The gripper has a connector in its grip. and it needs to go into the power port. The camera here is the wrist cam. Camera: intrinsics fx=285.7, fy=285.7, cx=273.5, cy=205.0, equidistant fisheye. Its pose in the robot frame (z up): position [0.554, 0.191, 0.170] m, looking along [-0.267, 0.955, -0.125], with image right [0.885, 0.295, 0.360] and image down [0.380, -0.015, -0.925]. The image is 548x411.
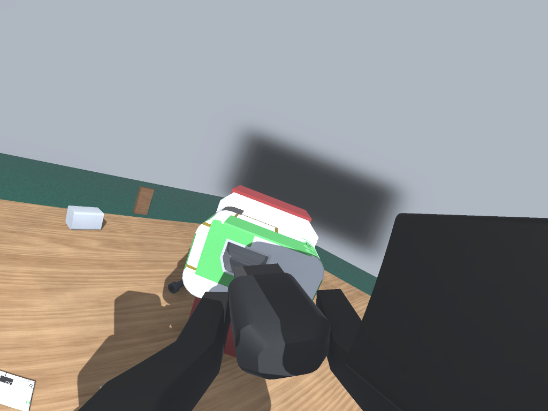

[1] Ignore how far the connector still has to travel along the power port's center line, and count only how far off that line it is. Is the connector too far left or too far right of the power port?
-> right

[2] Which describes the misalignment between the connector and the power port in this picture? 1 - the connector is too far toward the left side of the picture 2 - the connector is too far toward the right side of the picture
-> 2

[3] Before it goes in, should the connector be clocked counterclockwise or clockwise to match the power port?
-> clockwise

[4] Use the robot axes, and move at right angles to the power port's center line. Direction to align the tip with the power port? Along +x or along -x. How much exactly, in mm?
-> -x, 7 mm

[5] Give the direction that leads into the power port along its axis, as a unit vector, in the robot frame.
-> [-0.31, 0.95, 0.00]

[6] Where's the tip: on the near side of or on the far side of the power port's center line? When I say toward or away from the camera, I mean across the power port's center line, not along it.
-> far side

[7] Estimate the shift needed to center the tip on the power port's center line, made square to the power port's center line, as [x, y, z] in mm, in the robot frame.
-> [-6.7, -2.2, 1.3]

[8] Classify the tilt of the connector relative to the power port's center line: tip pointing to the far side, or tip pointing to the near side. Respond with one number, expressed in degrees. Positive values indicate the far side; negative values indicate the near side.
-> +4

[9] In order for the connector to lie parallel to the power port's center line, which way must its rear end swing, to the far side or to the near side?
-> far side

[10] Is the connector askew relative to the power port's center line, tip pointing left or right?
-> left

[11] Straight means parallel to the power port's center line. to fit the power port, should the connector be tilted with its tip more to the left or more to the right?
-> right

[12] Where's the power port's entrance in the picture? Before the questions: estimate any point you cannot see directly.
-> (243, 262)

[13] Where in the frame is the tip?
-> (256, 279)

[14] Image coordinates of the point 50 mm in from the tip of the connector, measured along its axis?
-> (286, 350)

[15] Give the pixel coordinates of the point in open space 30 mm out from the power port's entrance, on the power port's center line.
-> (233, 291)

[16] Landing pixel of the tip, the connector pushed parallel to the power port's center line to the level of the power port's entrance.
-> (257, 270)

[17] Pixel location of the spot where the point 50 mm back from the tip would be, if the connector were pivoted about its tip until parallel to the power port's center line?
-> (242, 355)

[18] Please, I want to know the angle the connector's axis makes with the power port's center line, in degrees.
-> 12°

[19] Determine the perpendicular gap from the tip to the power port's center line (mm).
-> 7 mm
